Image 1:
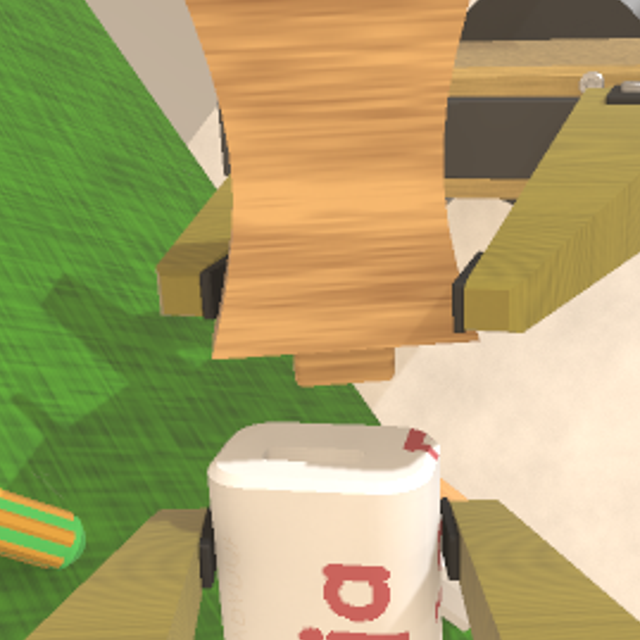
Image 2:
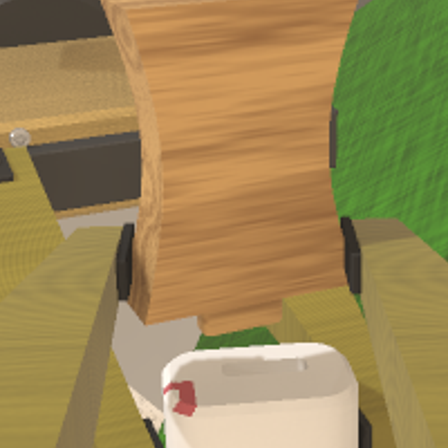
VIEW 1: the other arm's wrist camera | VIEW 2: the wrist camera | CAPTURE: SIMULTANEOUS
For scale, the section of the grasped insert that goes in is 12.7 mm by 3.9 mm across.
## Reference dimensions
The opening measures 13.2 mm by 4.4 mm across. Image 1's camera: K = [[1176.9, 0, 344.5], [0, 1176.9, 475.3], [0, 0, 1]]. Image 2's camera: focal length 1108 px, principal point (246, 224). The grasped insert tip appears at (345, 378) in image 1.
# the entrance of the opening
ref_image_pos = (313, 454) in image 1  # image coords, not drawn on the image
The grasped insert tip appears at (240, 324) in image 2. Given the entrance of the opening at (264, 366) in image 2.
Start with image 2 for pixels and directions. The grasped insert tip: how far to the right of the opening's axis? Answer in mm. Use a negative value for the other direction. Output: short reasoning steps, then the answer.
Tip at (240, 324), opening at (264, 366)
Gap along the axis ≈ 9.3 mm
Pushed straight in, it lands at (242, 379)
Its miss has a component of 22.8 px to the left
Scale that way ≈ 6.59 px/mm
Offset = 22.8 / 6.59 = 3.5 mm
Answer: -3.5
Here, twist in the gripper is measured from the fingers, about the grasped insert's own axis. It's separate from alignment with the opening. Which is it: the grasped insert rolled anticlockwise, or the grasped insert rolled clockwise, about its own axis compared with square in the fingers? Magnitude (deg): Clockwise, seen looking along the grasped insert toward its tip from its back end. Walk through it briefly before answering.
Across its tip, its midline runs from (202, 332) to (277, 316)
Square in the fingers, that would run from (199, 325) to (281, 323)
So it's rolled about 22° anticlockwise
Answer: 22 deg anticlockwise
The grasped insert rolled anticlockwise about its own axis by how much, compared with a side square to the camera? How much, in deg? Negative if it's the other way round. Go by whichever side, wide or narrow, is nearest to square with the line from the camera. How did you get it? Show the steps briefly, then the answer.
Across its tip, its midline runs from (202, 332) to (277, 316)
Square to the camera, that would run from (199, 325) to (281, 323)
So it's rolled about 22° anticlockwise
Answer: 22
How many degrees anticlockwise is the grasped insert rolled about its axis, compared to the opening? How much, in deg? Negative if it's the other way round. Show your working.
Across its tip, its midline runs from (202, 332) to (277, 316)
Matched to the opening, that would run from (199, 327) to (281, 321)
So it's rolled about 16° anticlockwise
Answer: 16
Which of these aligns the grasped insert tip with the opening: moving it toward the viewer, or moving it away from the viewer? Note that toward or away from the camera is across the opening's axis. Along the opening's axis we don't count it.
away
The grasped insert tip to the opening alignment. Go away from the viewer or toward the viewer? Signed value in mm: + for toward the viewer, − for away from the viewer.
-4.0
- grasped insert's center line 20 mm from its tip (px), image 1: (337, 222)
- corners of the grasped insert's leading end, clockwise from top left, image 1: (297, 377), (390, 370), (393, 380), (298, 387)
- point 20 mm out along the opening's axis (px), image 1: (304, 304)
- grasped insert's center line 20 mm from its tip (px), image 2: (236, 195)
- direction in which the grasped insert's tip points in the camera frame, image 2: [0.02, 0.94, 0.35]
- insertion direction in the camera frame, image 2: [0.02, 0.94, 0.35]
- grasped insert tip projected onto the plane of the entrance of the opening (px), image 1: (348, 445)
